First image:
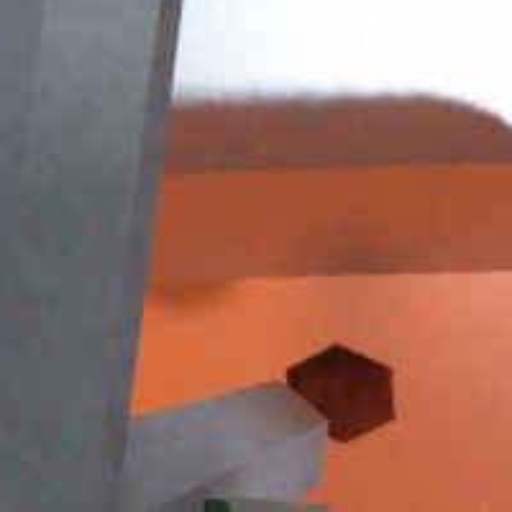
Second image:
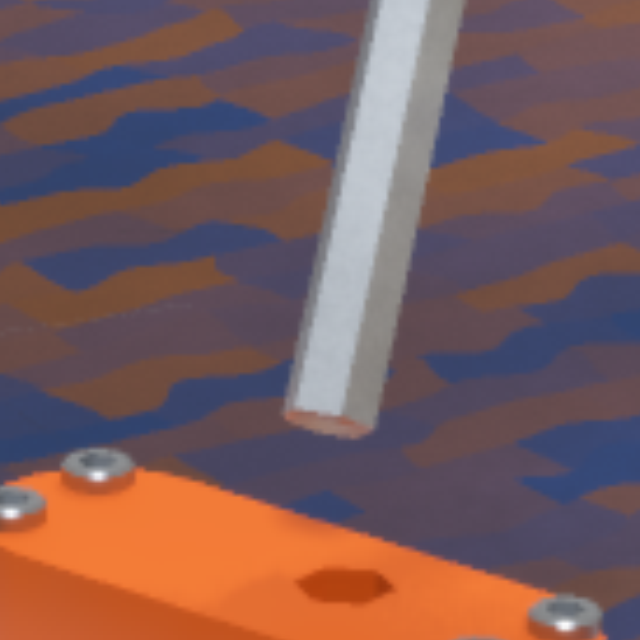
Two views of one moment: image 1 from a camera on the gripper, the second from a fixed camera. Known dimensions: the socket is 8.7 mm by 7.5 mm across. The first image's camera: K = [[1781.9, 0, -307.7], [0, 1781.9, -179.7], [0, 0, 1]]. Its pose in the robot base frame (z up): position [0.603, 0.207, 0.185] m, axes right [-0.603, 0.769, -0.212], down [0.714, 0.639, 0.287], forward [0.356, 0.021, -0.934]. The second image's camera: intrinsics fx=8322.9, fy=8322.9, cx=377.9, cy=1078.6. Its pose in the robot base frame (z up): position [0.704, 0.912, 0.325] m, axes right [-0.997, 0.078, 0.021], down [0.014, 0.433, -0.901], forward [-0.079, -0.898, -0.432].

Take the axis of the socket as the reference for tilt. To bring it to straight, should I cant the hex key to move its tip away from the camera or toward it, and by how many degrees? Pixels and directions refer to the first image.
Tip toward the camera, 32°
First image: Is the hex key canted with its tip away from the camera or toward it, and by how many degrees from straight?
Tip away from the camera, 32°
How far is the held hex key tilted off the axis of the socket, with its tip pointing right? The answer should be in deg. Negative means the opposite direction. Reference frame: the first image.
7
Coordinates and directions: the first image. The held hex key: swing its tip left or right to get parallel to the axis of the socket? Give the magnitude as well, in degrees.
7° left
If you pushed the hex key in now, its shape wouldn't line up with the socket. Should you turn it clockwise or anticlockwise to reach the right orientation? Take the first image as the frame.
Turn it anticlockwise.
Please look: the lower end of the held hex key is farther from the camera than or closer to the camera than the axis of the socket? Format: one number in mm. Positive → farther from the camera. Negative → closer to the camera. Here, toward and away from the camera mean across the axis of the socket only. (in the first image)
-4.7
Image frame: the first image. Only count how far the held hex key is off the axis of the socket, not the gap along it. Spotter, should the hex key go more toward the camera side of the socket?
No
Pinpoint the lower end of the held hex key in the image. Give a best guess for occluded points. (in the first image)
[272, 438]
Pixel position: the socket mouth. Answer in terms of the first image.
[340, 394]
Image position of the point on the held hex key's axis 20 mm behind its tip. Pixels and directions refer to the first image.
[225, 460]
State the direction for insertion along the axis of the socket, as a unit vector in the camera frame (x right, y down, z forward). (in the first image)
[0.21, -0.29, 0.93]
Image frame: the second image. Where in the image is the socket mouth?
[344, 585]
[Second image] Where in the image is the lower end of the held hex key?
[327, 427]
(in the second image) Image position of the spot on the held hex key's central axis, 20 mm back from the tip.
[376, 195]
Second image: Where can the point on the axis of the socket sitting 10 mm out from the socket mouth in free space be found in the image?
[346, 473]
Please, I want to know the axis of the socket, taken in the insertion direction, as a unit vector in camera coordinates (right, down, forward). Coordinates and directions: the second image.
[-0.02, 0.90, 0.43]
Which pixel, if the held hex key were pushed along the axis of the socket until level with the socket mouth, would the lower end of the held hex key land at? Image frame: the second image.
[324, 554]
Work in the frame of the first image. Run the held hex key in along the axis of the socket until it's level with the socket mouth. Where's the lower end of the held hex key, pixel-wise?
[258, 345]
